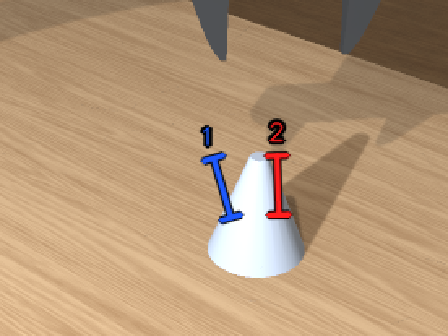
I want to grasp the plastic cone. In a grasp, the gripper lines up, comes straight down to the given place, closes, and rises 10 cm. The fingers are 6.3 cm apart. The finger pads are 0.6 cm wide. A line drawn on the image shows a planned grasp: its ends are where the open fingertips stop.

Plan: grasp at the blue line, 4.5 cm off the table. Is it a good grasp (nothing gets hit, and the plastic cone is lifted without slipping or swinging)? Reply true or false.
false
